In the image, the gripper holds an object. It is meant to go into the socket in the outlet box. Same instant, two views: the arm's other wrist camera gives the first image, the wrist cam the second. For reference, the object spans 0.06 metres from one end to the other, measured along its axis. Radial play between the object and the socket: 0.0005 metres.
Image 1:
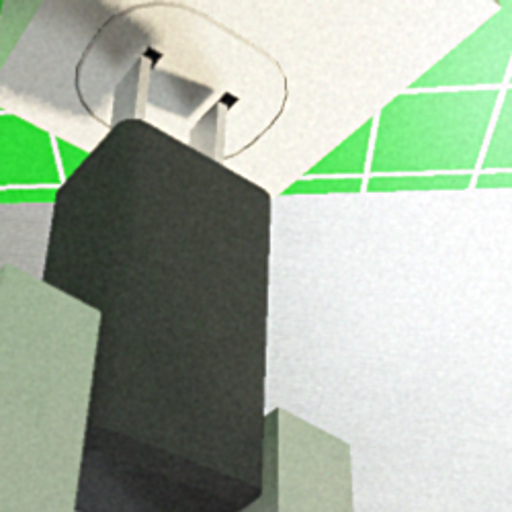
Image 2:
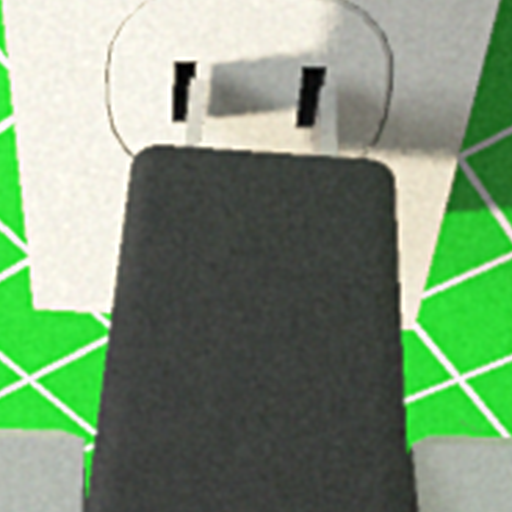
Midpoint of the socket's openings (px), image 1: (180, 90)
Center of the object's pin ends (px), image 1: (171, 94)
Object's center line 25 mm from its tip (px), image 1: (157, 241)
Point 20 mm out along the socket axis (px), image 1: (169, 204)
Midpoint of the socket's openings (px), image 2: (247, 95)
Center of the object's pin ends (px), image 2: (260, 108)
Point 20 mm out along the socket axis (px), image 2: (239, 232)
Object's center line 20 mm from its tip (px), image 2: (253, 248)
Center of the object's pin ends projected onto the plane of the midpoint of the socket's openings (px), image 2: (260, 97)
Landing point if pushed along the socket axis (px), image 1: (172, 85)
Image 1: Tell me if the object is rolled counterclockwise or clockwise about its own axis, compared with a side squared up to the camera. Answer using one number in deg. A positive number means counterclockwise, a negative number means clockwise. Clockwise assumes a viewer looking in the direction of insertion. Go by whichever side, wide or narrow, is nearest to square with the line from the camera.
-32
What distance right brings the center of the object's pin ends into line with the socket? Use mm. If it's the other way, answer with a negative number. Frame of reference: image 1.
1
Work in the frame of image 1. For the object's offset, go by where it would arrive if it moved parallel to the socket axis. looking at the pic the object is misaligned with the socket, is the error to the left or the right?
to the left
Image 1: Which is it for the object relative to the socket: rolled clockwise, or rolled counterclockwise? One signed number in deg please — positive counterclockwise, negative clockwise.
-2
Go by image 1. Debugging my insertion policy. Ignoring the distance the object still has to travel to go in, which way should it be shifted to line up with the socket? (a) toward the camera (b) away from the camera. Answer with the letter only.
b
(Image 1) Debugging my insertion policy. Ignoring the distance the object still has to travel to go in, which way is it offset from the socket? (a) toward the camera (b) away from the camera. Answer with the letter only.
a
